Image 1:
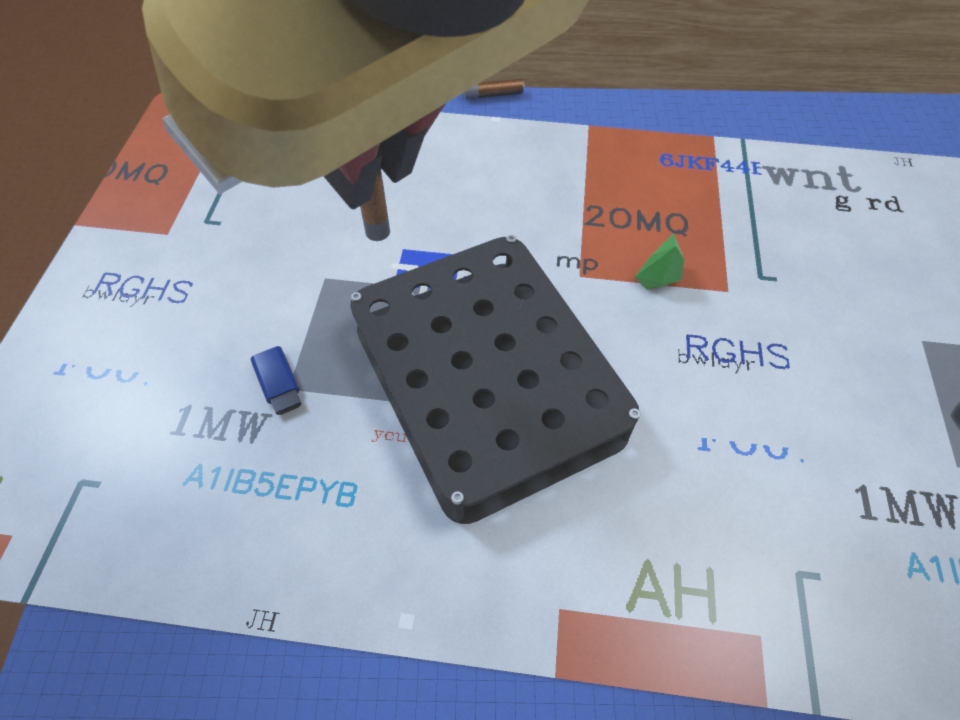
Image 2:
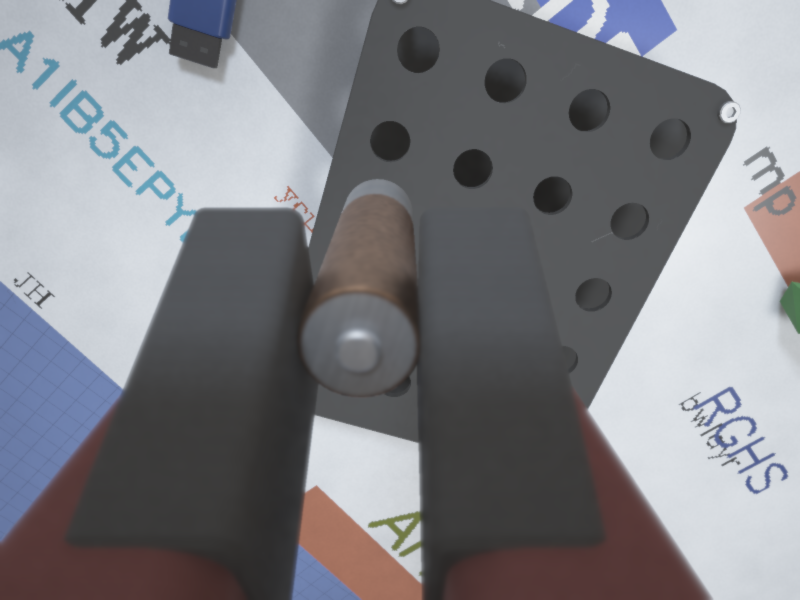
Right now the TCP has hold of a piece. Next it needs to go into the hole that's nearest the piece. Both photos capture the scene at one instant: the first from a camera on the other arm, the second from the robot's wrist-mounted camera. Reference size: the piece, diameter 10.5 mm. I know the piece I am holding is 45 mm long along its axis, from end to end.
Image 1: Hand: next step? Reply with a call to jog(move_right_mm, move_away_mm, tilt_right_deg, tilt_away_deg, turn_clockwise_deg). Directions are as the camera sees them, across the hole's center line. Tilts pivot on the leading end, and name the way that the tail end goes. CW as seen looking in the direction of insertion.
jog(0.2, -0.4, 0, 0, 0)
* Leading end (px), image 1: (377, 232)
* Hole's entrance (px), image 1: (397, 341)
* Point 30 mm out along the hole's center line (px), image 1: (391, 307)
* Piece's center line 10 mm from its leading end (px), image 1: (374, 215)
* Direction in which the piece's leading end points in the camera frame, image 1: [-0.01, 0.54, 0.84]
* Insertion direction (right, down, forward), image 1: [-0.01, 0.54, 0.84]
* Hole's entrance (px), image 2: (390, 141)
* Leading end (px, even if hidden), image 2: (378, 212)
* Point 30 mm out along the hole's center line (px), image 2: (387, 159)
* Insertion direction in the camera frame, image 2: [0.00, -0.39, 0.92]
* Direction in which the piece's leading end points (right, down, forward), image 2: [0.00, -0.39, 0.92]
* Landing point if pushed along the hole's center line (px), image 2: (390, 140)
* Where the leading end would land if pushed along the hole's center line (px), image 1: (397, 341)
